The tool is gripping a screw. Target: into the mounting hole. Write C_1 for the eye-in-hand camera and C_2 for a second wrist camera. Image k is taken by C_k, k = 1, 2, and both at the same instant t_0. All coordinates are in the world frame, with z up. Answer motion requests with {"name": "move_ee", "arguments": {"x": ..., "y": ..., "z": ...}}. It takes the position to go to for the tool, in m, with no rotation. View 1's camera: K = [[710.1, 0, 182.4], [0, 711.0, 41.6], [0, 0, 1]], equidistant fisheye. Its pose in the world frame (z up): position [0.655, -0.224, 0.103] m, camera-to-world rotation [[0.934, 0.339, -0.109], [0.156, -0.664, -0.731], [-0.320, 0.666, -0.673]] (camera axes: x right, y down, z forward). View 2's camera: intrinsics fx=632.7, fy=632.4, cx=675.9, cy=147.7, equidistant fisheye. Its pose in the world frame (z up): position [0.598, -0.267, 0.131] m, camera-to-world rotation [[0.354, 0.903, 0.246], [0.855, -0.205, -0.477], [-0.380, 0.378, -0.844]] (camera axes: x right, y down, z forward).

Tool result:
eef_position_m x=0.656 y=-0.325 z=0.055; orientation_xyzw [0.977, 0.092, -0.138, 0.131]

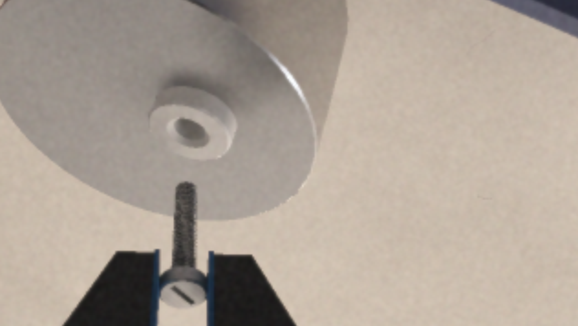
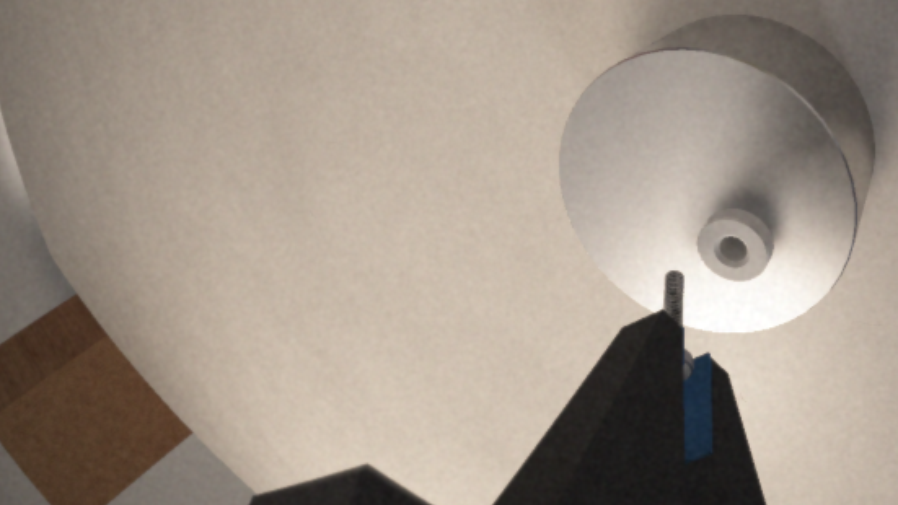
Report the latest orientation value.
[0.977, 0.092, -0.138, 0.131]
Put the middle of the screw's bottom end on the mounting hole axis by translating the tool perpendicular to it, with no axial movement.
{"name": "move_ee", "arguments": {"x": 0.653, "y": -0.312, "z": 0.055}}
